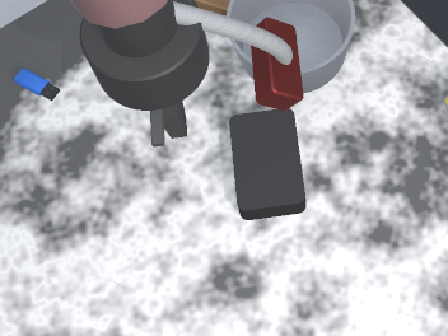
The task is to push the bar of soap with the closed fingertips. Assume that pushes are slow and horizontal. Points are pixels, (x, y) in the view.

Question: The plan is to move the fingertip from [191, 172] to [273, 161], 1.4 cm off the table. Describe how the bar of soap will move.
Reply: It slides along with almost no turn.
